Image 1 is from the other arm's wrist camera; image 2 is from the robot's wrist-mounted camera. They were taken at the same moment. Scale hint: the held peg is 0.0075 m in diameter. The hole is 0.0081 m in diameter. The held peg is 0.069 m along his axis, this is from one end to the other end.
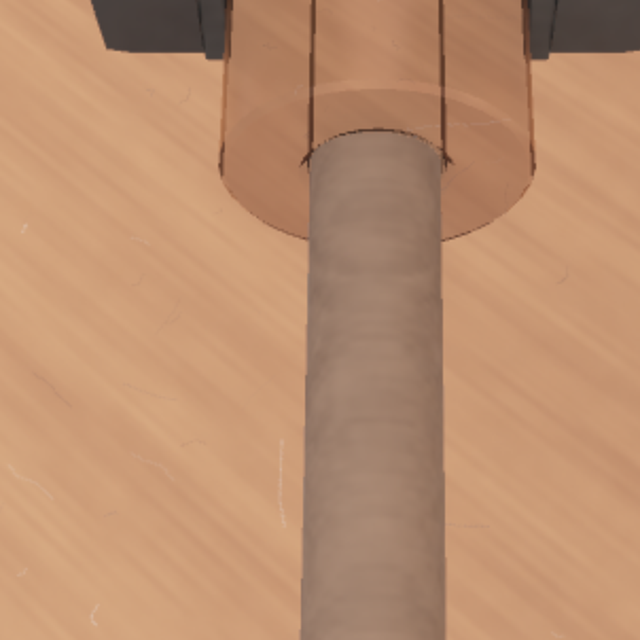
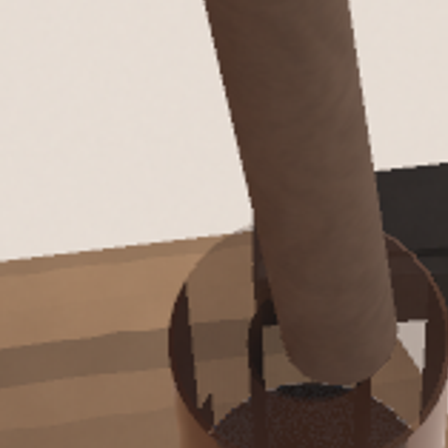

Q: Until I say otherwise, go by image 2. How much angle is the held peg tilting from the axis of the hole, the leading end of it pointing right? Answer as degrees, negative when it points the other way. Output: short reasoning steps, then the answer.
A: Leading end at (339, 332)
30 mm back along its center line: (297, 107)
If it were straight, that would be at (340, 106)
The difference has a component of 43.6 px left
At about 17.96 px/mm, that's 43.6 / 17.96 = 2.4 mm
Its back end leans asin(2.4 / 30) = 5° that way, so its leading end points right
=> 5
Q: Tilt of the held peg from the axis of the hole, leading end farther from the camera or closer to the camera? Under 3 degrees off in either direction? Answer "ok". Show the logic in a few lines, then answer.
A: If it were straight, the held peg would be seen about 24° from end-on
It's seen about 25° from end-on
Its back end leans 25 - 24 = 1° farther from the camera, so its leading end points closer to the camera
=> ok
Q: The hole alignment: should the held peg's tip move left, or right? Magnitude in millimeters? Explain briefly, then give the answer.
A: Leading end at (339, 332), hole at (309, 337)
Gap along the axis ≈ 0.5 mm
Pushed straight in, it lands at (339, 334)
Its miss has a component of 30.0 px right
Scale that way ≈ 15.45 px/mm
Offset = 30.0 / 15.45 = 1.9 mm
=> Left, 1.9 mm
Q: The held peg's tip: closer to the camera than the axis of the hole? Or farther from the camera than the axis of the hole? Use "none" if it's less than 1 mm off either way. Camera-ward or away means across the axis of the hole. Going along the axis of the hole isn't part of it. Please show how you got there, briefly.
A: Image 2: leading end at (339, 332), hole at (309, 337)
Image 1: leading end at (375, 162), hole at (377, 174)
Let g be the gap along the axis, d the offset away from image 2's camera, and s the offset to the right in image 2
s ≈ 1.9 mm
In image 2 it looks 0.3 mm out along the axis: 0.41 g + 0.91 d - 0.01 s = 0.3
In image 1 it looks -0.6 mm out along the axis: 0.85 g - 0.02 d - 0.53 s = -0.6
Solving: g = 0.5 mm, d = 0.1 mm
=> none
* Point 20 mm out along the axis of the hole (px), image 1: (377, 494)
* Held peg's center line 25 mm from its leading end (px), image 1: (373, 592)
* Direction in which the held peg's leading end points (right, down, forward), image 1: [0.00, -0.88, 0.47]
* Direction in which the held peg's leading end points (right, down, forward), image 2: [0.13, 0.54, 0.83]
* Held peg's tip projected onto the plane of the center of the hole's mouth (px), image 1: (375, 156)
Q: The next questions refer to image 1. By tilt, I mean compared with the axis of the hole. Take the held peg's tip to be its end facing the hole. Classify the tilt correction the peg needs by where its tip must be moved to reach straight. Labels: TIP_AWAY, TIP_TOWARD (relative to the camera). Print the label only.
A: TIP_AWAY
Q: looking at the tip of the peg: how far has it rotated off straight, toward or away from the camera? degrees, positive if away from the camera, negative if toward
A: -5°
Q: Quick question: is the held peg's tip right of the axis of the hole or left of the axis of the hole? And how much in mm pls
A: Left, 0.1 mm
